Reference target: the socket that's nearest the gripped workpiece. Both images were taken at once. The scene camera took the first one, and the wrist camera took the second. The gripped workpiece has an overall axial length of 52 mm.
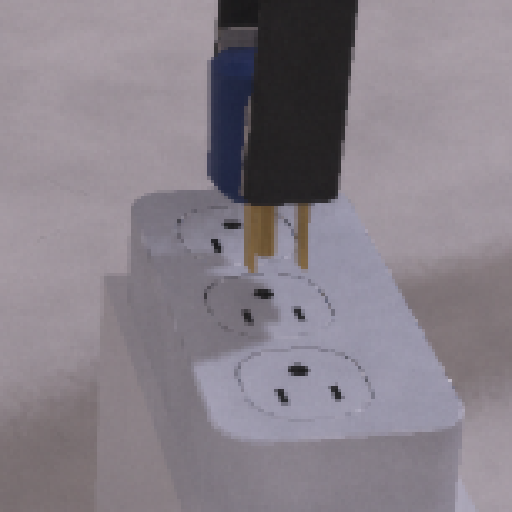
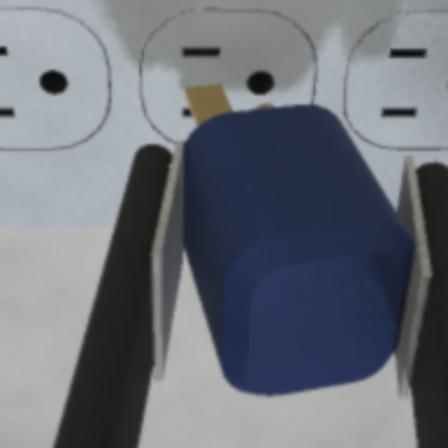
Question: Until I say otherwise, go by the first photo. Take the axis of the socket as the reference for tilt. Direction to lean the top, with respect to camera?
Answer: Toward the camera.
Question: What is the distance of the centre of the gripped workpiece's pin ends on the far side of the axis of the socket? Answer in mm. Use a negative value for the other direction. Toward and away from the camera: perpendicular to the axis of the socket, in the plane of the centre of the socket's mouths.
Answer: -0.2
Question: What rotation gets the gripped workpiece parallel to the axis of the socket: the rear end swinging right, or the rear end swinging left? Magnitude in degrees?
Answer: 2° right
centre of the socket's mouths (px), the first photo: (268, 305)
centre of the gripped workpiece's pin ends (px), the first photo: (270, 262)
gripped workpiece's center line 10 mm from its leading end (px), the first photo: (271, 222)
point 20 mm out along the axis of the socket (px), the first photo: (273, 232)
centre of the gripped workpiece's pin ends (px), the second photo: (230, 117)
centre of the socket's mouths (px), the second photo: (228, 83)
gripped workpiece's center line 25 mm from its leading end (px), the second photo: (269, 204)
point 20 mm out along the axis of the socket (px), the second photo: (233, 143)
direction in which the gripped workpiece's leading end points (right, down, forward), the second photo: [-0.25, -0.55, 0.80]
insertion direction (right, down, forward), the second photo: [-0.06, -0.56, 0.83]
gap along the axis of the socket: 11.9 mm
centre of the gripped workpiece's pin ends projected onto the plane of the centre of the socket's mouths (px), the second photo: (227, 82)
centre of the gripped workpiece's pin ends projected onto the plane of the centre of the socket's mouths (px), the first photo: (268, 305)
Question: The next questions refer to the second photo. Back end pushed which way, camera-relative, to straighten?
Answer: Toward the camera.
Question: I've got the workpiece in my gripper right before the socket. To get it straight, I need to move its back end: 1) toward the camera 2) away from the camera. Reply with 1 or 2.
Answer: 1
